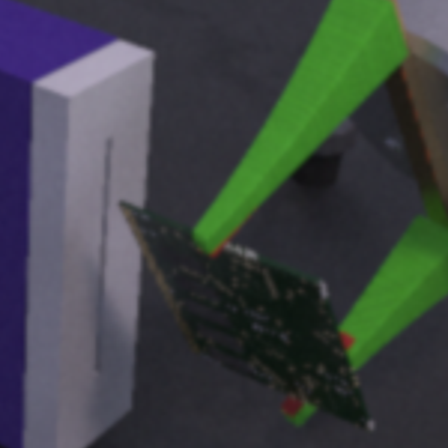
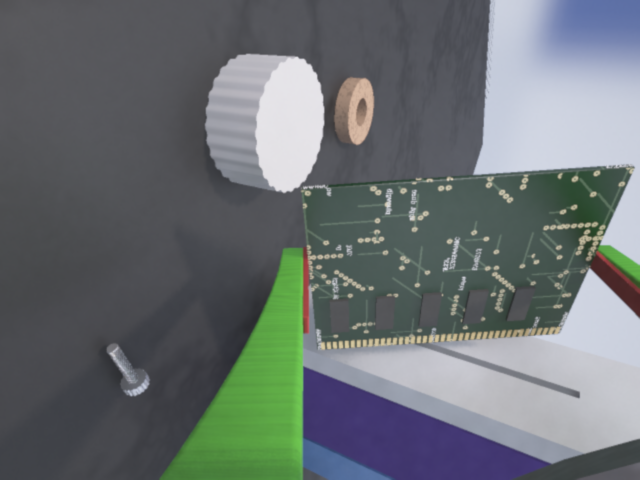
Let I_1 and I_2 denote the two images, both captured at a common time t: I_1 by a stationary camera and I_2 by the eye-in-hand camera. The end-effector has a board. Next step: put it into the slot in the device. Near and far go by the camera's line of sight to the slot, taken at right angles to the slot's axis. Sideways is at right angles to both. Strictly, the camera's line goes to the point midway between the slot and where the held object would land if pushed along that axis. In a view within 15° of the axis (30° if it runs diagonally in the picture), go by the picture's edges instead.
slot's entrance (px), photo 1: (102, 261)
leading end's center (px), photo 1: (158, 280)
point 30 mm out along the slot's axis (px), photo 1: (186, 299)
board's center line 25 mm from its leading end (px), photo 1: (229, 311)
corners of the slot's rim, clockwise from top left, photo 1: (105, 142), (111, 138), (99, 370), (94, 375)
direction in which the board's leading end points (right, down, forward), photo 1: [-0.80, -0.25, 0.54]
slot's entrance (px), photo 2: (452, 353)
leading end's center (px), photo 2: (437, 340)
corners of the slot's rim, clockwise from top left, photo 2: (353, 318), (577, 390), (576, 397), (350, 323)
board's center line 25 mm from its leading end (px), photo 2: (446, 288)
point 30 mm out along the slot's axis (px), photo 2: (461, 297)
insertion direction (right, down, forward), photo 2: [0.10, 0.77, 0.63]
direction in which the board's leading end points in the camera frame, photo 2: [0.06, 0.77, 0.63]
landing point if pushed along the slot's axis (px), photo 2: (434, 366)
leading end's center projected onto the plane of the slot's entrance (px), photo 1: (118, 262)

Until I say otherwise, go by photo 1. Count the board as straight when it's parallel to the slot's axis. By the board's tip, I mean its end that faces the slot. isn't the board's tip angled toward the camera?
no

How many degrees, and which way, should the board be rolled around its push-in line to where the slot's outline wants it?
30° clockwise.

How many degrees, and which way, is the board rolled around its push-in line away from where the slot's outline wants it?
30° counterclockwise.

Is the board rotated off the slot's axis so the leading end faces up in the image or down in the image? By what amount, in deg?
1 deg down

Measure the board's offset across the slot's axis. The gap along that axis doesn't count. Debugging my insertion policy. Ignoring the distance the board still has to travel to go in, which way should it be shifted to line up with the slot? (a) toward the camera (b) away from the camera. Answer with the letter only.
a

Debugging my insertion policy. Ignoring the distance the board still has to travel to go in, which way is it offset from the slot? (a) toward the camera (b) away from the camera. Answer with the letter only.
b
